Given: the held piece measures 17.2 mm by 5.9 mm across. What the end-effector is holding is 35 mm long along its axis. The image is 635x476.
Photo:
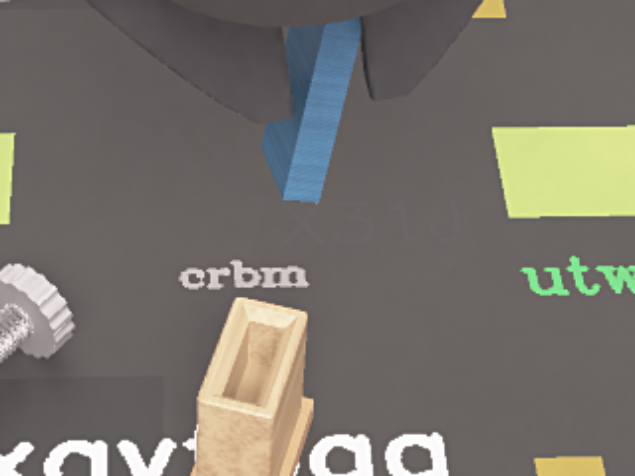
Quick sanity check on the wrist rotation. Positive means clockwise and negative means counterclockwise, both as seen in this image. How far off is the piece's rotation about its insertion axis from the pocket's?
-25°
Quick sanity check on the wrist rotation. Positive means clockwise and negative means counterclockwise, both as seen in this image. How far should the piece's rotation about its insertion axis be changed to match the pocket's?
25°
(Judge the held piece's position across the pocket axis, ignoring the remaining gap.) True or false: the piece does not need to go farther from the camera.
False
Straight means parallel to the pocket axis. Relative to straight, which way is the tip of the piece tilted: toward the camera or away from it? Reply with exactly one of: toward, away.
toward
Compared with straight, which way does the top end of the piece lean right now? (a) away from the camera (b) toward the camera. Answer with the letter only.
a
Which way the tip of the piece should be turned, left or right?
It should be turned to the right.
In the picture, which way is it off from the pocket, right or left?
right
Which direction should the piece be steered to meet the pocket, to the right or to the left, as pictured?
It should be steered to the left.
